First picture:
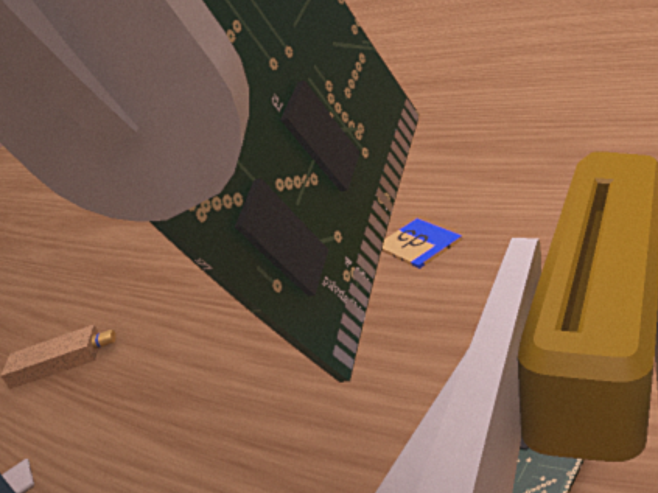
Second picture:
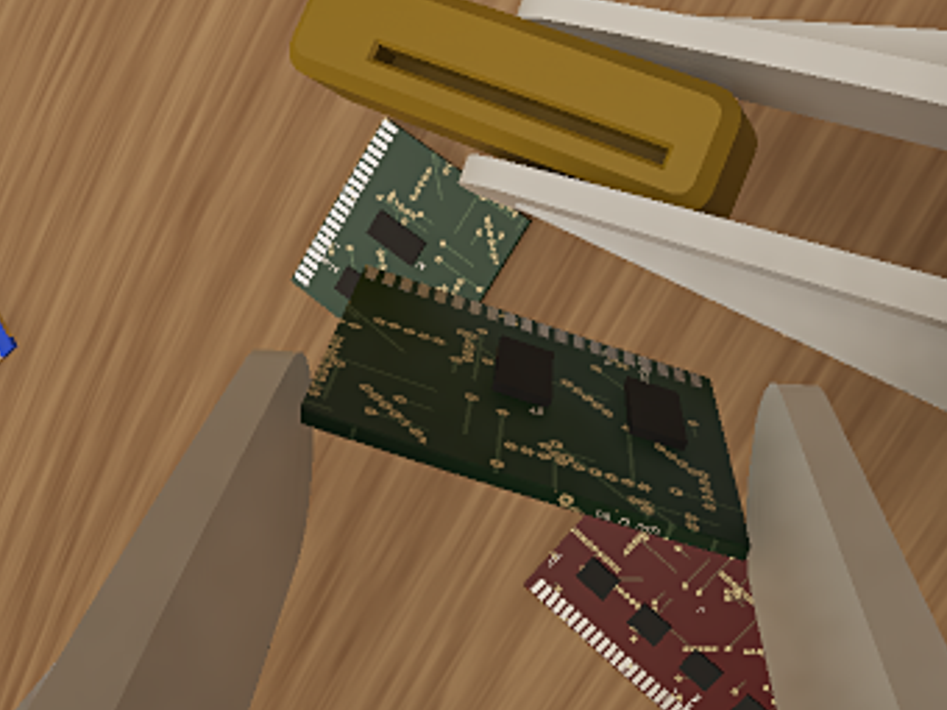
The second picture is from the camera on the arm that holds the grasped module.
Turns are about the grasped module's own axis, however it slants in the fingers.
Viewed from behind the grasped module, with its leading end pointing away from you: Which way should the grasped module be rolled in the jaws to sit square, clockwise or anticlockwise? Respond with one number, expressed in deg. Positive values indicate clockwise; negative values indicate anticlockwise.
-15
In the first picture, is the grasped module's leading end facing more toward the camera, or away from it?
away
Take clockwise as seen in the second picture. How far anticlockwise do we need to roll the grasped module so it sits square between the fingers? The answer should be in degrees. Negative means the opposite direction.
15
